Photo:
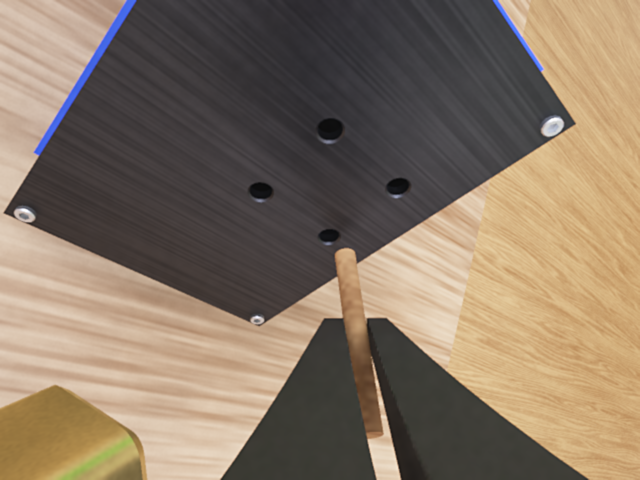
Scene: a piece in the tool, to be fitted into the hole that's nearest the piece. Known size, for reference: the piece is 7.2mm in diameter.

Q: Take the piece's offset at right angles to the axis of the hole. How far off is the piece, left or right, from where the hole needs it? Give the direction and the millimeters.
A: 5.1 mm right

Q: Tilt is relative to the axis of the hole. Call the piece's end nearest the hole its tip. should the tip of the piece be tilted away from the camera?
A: yes

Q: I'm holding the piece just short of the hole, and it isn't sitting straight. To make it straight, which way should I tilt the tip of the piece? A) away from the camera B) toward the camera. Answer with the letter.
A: A

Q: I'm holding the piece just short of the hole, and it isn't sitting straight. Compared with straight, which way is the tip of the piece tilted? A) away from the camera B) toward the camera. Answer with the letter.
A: B

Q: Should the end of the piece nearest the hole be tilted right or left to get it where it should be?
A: right

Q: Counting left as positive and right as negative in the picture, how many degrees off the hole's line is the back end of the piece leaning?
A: -2°
